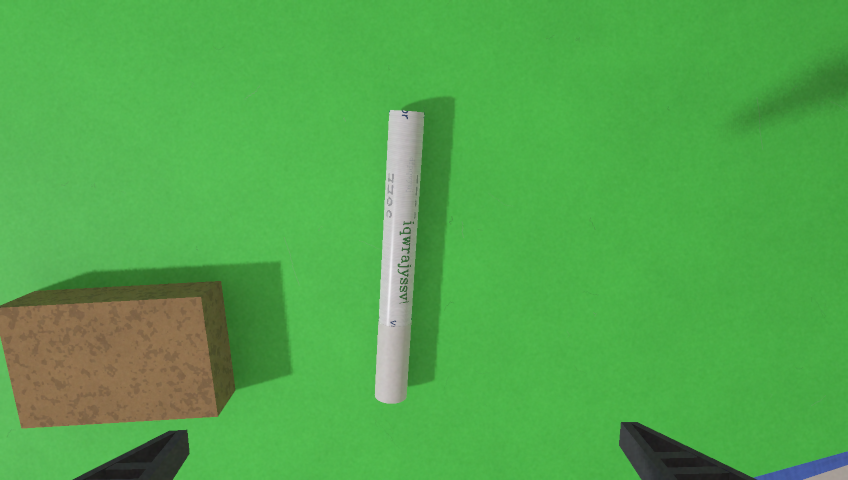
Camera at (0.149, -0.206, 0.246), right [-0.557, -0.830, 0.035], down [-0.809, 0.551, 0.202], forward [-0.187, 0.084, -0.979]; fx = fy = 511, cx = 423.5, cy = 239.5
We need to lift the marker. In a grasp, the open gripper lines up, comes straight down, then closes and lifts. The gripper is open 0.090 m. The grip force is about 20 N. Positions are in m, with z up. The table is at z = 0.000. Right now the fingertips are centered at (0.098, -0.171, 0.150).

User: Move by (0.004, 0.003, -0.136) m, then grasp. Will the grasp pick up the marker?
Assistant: No.
